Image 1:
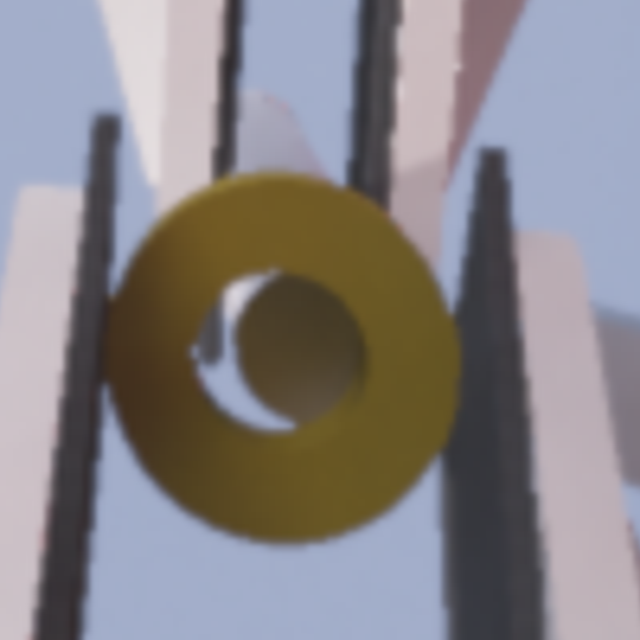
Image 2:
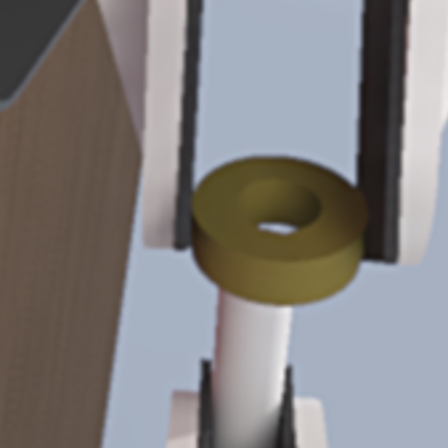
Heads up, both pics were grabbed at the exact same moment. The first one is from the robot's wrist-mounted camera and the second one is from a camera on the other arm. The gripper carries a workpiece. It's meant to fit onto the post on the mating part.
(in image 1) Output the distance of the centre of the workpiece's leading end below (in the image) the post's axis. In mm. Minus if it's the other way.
-0.2
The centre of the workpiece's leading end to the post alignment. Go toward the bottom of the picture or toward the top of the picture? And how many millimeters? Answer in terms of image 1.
down, 0.2 mm
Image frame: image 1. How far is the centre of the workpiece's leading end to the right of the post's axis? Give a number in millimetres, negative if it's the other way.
-1.4
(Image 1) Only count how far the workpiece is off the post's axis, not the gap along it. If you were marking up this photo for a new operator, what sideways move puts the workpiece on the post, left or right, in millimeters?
Right, 1.4 mm
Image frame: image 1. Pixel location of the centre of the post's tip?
(309, 346)
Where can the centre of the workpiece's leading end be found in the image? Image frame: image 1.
(277, 343)
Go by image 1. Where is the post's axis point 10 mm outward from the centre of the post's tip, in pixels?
(320, 383)
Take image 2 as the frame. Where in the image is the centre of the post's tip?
(258, 251)
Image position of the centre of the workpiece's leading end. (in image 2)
(274, 250)
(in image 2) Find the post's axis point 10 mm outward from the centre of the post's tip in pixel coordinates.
(266, 160)
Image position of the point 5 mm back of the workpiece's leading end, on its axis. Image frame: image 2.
(278, 206)
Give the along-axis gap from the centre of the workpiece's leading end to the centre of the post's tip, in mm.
0.2 mm
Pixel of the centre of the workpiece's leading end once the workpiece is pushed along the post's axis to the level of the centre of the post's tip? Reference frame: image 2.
(274, 252)
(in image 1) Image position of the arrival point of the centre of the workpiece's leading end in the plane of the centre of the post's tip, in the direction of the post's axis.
(277, 342)
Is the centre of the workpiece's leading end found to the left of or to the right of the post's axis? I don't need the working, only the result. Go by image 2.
right
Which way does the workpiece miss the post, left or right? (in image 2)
right
